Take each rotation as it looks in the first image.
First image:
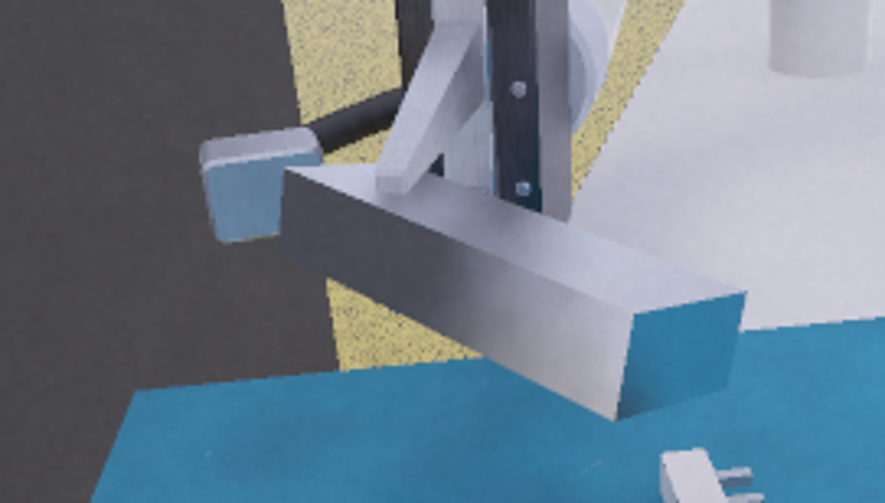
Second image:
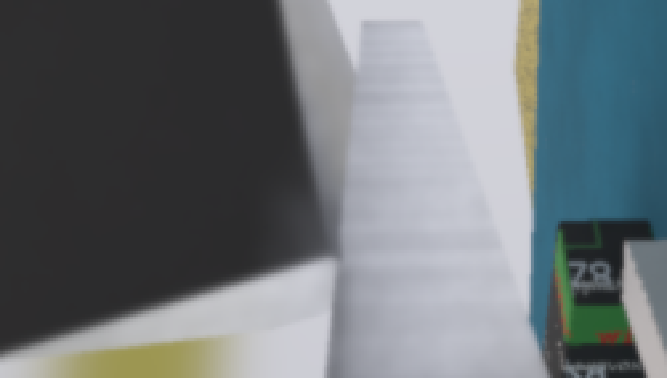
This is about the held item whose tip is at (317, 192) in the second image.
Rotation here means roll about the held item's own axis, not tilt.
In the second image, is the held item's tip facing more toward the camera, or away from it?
Away

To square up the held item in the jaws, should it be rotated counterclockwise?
Yes
